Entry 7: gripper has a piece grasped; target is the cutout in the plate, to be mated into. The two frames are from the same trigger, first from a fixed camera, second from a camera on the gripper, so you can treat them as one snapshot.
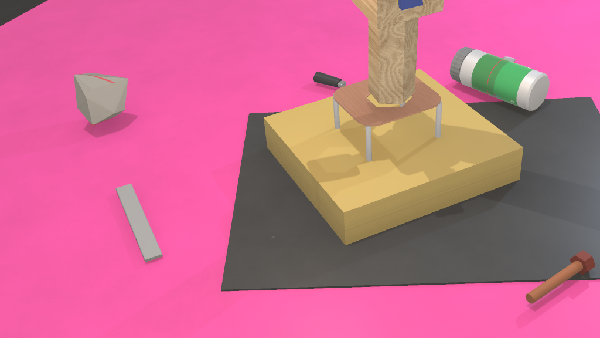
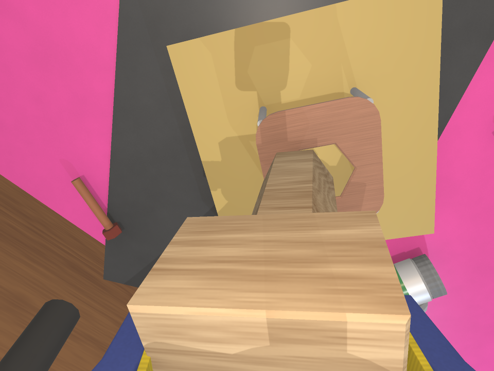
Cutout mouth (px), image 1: (389,95)
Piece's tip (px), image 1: (391,92)
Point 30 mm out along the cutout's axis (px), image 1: (389,66)
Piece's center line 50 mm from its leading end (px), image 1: (392,43)
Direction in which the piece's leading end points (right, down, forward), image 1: [0.07, 0.73, 0.68]
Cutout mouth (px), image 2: (321,174)
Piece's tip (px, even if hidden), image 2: (297,178)
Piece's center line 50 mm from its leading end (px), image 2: (291,224)
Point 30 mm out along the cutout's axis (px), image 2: (328,197)
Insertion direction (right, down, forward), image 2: [0.07, -0.44, 0.89]
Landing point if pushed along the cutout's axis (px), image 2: (295,169)
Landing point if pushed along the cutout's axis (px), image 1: (391,105)

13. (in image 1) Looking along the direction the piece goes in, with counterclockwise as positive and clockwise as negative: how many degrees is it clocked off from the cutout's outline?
-3.8°

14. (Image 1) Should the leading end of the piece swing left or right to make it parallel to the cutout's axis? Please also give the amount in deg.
Right, 1.4 deg

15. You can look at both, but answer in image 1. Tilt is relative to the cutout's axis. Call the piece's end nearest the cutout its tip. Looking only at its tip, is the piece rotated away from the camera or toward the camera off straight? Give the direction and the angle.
Away from the camera, 6.8°

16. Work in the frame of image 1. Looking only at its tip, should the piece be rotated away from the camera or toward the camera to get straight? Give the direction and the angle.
Toward the camera, 6.8°

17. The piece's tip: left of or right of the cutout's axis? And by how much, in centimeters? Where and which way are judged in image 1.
Right, 0.19 cm

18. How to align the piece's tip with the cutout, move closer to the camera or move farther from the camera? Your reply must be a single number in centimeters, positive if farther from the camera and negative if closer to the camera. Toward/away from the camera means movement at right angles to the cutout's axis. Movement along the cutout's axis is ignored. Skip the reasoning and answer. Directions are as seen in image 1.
+1.59

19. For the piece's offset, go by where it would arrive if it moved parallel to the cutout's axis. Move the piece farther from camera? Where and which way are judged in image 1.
Yes

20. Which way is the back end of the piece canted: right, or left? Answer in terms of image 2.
It's canted left.

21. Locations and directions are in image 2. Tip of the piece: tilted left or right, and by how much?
Right by 6.3°
